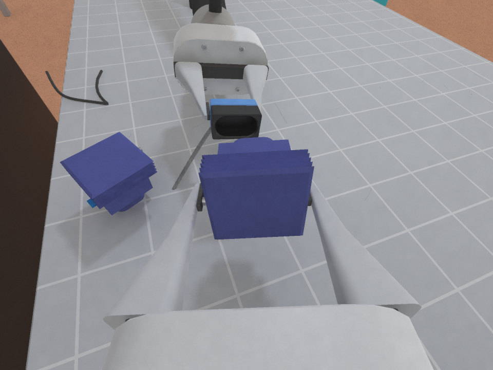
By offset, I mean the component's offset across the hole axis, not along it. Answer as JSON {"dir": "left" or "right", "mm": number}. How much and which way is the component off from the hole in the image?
{"dir": "right", "mm": 7}
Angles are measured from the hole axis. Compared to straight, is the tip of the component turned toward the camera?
No
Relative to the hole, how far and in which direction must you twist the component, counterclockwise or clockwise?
Twist it 9° clockwise.
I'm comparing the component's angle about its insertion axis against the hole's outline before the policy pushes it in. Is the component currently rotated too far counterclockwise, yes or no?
Yes.
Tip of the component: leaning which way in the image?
Right
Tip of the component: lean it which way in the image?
Left
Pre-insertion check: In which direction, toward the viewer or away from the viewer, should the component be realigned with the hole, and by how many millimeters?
Toward the viewer, 3 mm
